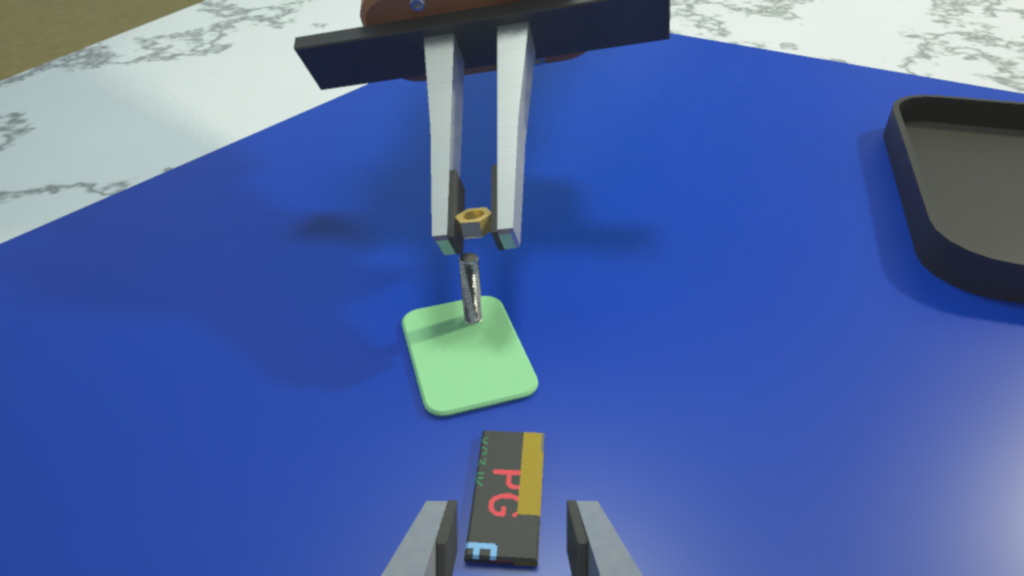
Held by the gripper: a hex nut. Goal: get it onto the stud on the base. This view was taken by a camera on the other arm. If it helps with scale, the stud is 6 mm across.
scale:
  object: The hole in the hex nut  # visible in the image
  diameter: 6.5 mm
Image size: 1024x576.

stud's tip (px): (468, 257)
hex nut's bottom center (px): (476, 230)
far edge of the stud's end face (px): (468, 252)
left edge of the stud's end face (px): (458, 258)
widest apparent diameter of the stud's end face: 20 px
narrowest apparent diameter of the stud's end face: 11 px
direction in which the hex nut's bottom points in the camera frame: [0.16, 0.86, 0.49]
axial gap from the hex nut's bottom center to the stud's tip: 8.4 mm
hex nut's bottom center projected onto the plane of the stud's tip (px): (478, 254)
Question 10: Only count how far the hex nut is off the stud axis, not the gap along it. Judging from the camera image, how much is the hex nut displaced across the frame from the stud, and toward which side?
2.9 mm toward the right
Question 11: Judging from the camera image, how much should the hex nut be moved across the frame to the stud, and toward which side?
2.9 mm toward the left
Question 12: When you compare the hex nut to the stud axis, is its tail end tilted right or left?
left
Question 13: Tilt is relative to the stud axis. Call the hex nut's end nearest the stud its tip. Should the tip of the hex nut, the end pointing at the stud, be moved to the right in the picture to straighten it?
No
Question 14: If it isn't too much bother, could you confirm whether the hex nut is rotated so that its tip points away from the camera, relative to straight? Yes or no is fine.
No
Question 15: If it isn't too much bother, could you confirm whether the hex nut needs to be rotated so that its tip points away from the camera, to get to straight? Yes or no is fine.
Yes
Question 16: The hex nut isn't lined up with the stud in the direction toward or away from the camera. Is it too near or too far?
Too far
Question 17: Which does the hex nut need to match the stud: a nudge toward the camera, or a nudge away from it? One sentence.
It needs a nudge toward the camera.
